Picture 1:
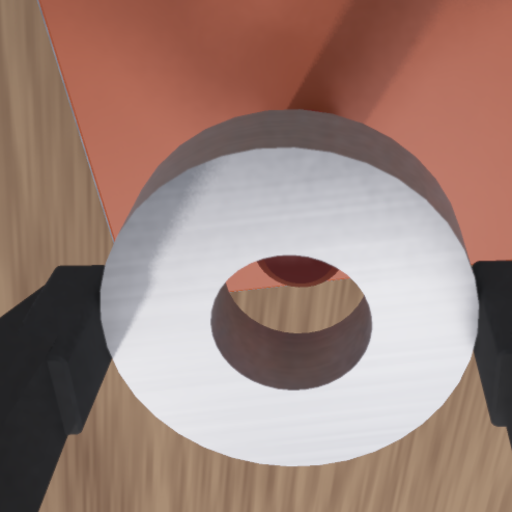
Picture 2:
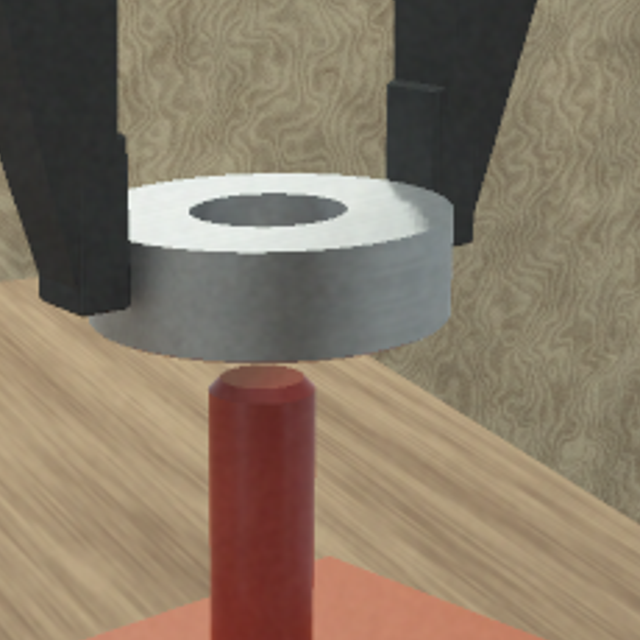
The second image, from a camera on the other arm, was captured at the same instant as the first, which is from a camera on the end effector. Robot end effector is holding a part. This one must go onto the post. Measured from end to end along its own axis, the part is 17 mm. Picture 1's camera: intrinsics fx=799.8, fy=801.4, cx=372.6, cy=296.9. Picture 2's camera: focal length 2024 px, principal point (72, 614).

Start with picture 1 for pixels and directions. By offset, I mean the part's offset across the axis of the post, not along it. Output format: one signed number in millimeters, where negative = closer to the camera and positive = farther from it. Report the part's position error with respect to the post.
-1.6
